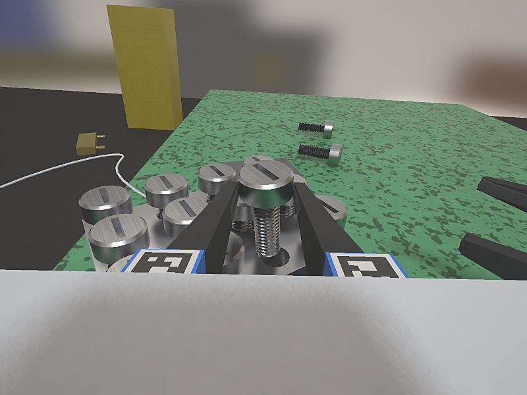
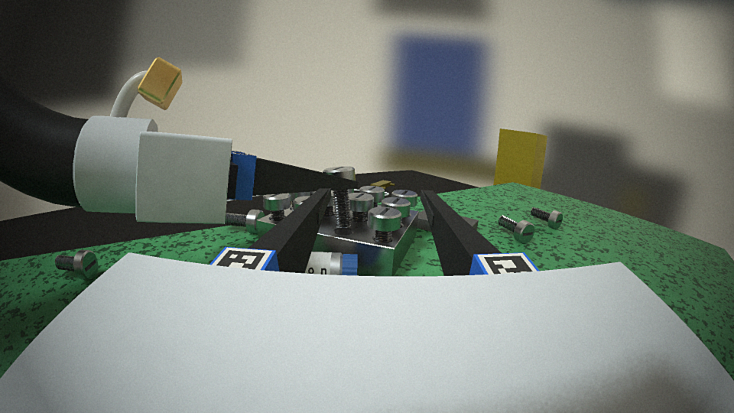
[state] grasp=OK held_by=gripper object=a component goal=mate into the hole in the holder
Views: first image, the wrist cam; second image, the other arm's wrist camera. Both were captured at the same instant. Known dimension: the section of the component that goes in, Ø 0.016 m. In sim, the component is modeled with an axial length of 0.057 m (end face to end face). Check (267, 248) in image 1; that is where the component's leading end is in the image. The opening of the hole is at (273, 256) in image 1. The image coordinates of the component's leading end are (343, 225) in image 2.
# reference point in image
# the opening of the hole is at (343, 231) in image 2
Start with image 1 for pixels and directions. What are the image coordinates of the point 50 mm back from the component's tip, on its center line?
(265, 183)
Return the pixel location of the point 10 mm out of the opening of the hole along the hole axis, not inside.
(275, 243)
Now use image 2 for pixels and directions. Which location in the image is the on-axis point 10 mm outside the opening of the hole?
(343, 221)
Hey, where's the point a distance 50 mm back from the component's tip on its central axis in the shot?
(339, 175)
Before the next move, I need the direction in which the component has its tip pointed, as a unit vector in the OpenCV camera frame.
[0.06, 0.97, 0.25]
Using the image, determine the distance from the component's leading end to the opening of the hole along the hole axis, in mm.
3.7 mm
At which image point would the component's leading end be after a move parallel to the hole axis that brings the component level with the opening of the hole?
(343, 229)
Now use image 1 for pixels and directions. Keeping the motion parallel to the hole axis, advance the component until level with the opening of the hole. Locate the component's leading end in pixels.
(267, 253)
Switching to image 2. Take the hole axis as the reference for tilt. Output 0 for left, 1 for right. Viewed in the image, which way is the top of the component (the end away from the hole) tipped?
0
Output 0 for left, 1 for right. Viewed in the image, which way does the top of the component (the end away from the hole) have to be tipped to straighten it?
1
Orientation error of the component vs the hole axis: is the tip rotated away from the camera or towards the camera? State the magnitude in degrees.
towards, 2°
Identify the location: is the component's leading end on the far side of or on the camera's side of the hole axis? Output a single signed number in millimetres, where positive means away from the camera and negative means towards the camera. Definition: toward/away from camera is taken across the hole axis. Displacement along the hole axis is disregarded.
+4.7
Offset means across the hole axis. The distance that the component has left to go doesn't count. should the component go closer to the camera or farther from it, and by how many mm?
closer to the camera, 4.7 mm
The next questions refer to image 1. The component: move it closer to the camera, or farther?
Closer
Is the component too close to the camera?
No.
